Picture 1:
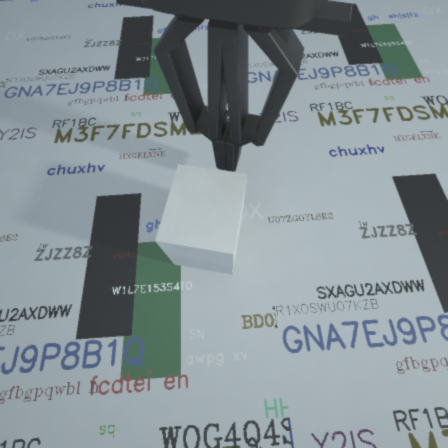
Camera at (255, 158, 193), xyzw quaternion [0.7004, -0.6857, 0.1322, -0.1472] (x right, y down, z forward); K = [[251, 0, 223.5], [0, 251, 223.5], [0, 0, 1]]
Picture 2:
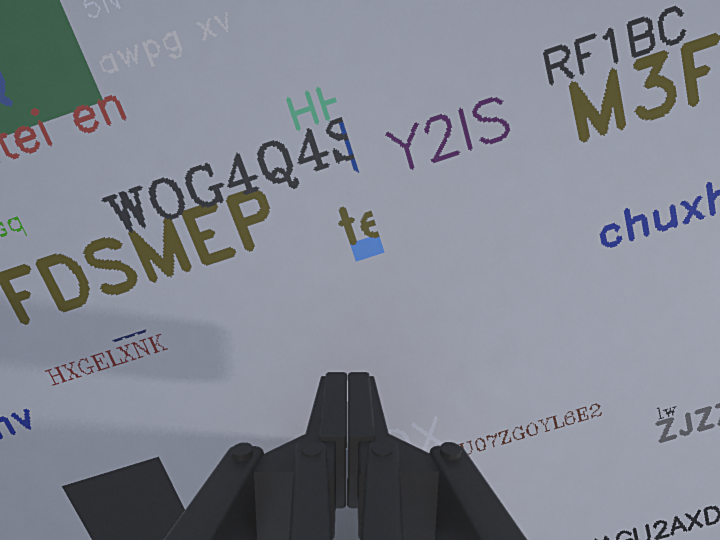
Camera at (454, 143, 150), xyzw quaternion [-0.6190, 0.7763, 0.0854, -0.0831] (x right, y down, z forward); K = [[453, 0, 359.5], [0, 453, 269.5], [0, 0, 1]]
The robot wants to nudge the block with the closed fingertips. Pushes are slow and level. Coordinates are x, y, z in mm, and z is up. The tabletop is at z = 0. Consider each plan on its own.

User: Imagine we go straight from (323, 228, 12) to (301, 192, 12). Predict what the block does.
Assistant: It slides, and turns counterclockwise by about 45° (seen from above).

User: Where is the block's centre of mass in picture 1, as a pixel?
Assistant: (207, 223)

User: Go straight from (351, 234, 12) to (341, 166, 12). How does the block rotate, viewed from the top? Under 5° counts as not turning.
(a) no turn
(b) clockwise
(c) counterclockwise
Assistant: b

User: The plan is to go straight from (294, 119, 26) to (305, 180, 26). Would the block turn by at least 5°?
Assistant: Yes
